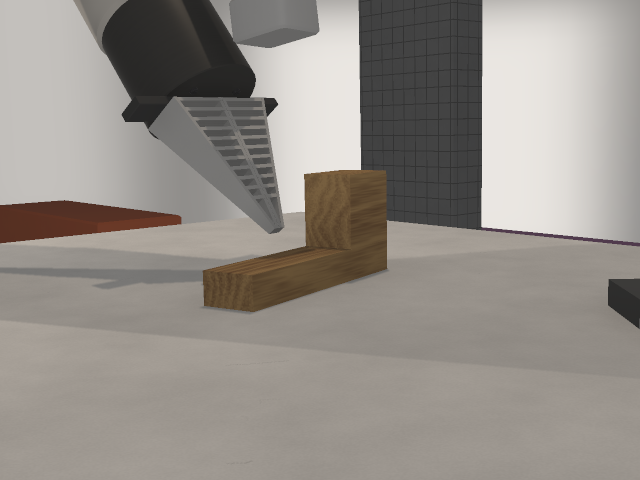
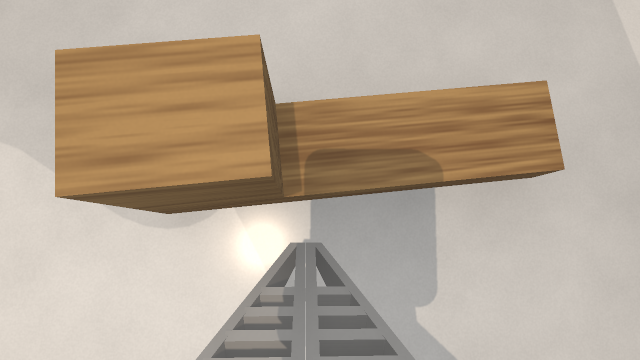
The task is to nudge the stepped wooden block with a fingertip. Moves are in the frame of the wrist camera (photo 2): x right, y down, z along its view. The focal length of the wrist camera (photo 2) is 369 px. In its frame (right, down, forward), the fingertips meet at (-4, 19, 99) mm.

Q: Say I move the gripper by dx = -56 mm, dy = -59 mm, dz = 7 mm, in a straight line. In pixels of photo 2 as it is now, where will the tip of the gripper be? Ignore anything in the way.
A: (112, 39)

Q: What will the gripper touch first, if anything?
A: The stepped wooden block

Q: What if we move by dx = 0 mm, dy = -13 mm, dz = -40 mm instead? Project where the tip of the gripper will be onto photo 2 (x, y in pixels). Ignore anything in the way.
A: (296, 220)

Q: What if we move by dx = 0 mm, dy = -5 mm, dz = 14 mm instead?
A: (307, 226)

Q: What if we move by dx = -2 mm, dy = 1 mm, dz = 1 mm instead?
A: (297, 252)

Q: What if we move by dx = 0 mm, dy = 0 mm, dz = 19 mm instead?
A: (308, 239)

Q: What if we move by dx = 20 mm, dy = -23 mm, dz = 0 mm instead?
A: (381, 164)
